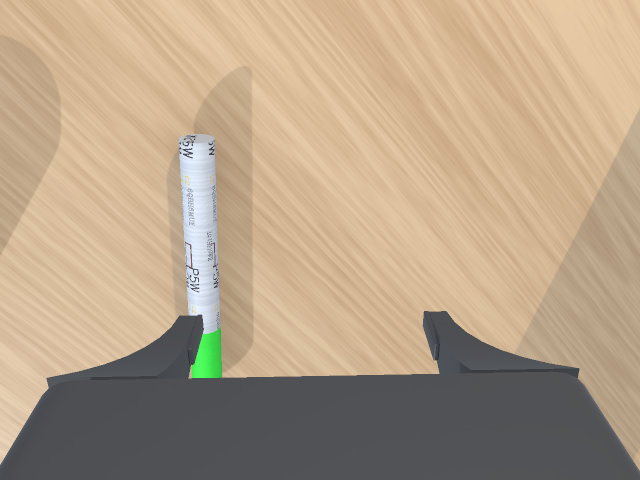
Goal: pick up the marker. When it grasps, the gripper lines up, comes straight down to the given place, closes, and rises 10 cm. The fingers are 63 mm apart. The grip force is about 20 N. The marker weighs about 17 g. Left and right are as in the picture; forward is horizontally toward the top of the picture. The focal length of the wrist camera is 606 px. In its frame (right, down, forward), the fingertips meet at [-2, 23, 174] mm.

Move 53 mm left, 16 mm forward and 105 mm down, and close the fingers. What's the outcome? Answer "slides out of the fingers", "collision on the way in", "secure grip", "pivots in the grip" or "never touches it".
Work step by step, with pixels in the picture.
Open fingertips: [114, 157] and [260, 155]
Their height above the table: 25 mm
Way in: clear.
Between the pads: nothing. They close 8 mm short of it.
Answer: never touches it

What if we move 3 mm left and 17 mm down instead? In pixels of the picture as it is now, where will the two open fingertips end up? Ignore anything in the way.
[201, 291] and [403, 288]

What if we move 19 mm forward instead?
[197, 264] and [427, 260]

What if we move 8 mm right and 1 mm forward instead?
[229, 317] and [449, 313]

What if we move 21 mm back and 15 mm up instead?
[201, 414] and [426, 410]
